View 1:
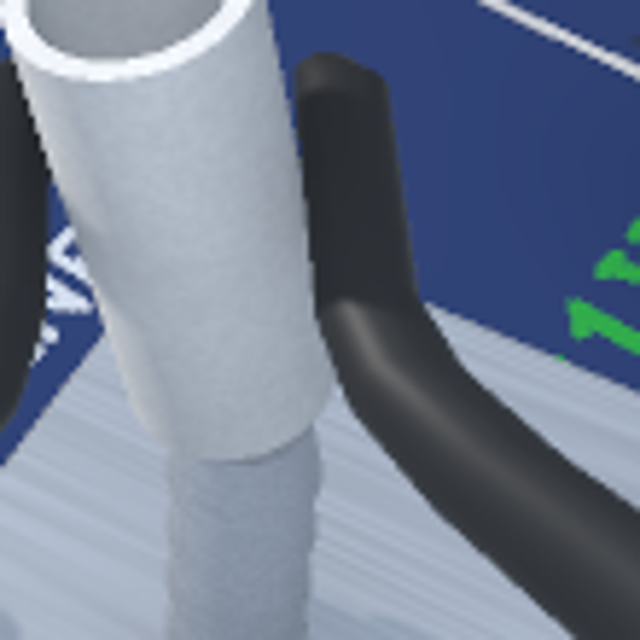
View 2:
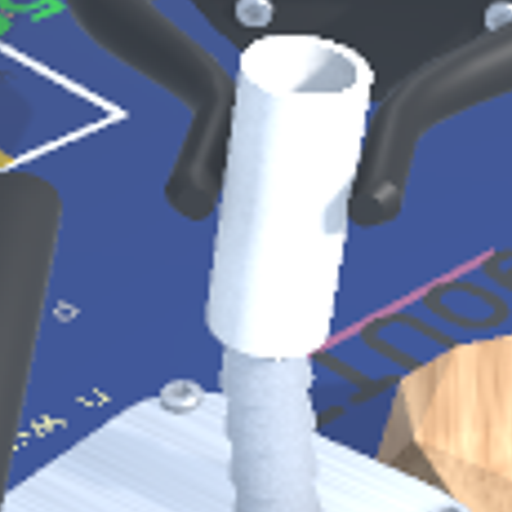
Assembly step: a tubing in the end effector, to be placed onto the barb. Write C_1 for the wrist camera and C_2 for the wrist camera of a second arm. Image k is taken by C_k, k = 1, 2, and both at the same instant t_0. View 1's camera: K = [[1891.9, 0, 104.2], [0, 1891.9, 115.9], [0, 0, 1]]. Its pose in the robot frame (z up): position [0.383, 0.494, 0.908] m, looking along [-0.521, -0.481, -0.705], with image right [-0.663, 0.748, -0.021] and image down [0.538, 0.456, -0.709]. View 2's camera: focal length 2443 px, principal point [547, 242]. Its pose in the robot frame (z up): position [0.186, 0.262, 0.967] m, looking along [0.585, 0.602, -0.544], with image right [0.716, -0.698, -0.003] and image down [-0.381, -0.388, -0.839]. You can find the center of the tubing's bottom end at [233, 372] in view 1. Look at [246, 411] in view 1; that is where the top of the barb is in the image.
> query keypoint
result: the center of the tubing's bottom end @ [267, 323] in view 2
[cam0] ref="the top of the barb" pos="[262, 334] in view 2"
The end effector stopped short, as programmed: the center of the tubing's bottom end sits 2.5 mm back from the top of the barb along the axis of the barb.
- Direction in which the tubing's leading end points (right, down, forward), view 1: [0.21, 0.69, 0.69]

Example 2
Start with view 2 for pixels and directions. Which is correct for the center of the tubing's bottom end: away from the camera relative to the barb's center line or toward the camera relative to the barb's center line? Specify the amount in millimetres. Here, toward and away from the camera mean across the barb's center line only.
Toward, 1.5 mm

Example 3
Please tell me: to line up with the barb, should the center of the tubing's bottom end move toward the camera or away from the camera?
Away
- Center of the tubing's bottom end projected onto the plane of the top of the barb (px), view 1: [232, 395]
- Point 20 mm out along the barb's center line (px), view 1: [257, 206]
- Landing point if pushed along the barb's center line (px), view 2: [268, 341]
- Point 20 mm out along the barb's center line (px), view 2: [250, 187]

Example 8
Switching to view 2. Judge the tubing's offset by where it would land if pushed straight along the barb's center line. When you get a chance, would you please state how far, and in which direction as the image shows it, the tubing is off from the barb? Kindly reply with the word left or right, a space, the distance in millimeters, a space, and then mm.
right 0.6 mm
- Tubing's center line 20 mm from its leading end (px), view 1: [177, 167]
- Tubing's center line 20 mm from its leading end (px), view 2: [289, 178]

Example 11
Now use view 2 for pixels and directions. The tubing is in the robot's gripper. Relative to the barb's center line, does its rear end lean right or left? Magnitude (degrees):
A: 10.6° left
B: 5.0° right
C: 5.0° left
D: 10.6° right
D

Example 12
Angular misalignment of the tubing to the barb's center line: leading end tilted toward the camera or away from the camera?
Away

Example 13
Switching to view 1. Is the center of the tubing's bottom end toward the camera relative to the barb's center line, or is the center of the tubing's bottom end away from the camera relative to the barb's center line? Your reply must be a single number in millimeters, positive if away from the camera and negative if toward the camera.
1.2

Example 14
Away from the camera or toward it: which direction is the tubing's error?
Away from the camera.
